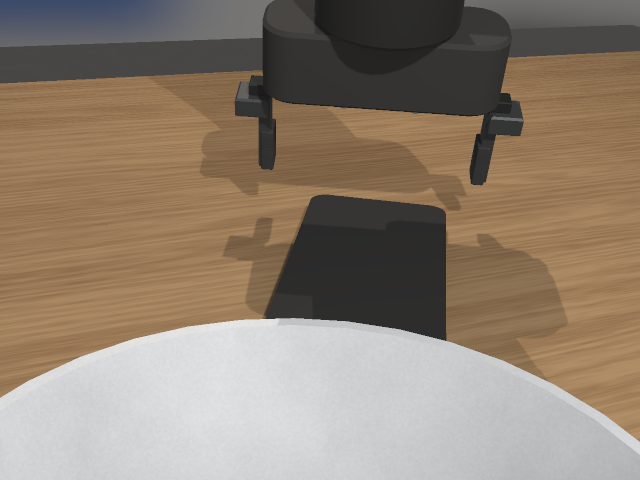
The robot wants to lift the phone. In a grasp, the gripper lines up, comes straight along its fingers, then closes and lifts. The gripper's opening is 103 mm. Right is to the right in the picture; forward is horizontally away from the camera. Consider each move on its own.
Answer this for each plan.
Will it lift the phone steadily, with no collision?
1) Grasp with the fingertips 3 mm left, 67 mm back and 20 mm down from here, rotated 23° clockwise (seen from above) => No
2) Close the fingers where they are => No
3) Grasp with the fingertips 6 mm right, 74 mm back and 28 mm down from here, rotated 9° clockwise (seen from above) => No
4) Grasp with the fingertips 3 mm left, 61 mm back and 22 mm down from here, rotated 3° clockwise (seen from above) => Yes
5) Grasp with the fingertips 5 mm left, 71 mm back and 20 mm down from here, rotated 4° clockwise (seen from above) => Yes
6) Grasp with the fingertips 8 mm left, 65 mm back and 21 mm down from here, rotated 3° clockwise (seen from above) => Yes
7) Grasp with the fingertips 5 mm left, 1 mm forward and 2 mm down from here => No
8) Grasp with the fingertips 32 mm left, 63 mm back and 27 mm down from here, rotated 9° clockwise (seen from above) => No
